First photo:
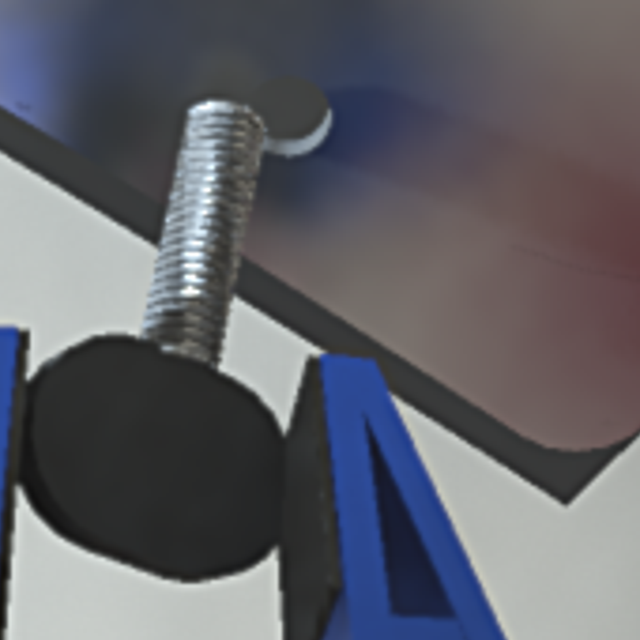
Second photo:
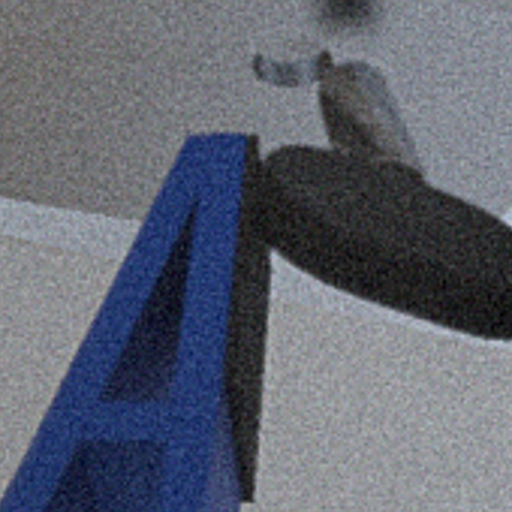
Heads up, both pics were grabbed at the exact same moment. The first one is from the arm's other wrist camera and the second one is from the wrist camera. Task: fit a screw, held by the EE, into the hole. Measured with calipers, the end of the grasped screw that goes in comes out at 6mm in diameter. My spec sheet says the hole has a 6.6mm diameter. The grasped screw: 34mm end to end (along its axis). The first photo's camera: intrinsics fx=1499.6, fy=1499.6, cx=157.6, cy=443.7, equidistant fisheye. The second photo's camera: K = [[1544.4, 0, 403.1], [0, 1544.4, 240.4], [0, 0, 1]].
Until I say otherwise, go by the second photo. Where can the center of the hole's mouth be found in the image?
(292, 64)
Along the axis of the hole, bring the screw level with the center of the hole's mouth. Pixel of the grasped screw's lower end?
(350, 60)
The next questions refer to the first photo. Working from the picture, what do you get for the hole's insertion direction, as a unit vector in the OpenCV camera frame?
[0.06, -0.57, 0.82]
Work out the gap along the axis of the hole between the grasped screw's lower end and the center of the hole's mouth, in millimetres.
3
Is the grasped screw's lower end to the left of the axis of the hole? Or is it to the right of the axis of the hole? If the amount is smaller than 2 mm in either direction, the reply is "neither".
Left
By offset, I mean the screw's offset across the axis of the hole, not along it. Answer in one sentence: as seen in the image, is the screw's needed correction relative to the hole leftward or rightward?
Its needed correction is rightward.
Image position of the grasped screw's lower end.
(226, 122)
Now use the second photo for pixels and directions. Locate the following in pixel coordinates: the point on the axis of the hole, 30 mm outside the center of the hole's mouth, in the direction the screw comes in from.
(312, 405)
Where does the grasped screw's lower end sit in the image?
(353, 93)
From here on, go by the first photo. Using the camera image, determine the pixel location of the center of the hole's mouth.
(287, 116)
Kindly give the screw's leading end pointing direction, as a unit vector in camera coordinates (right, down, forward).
[0.19, -0.92, 0.35]
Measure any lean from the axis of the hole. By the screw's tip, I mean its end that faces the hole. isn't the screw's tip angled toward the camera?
yes
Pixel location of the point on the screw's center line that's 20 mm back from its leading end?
(177, 362)
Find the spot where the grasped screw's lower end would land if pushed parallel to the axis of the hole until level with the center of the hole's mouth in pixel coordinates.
(227, 106)
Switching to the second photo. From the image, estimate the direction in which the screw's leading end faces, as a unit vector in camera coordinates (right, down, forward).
[-0.15, -0.43, 0.89]
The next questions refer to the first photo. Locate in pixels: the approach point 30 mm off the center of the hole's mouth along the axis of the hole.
(298, 309)
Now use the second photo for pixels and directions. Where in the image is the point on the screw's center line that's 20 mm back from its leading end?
(387, 193)
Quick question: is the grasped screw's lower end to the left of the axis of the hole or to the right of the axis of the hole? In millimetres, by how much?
5 mm right
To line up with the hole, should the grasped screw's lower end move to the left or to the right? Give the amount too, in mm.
5 mm left
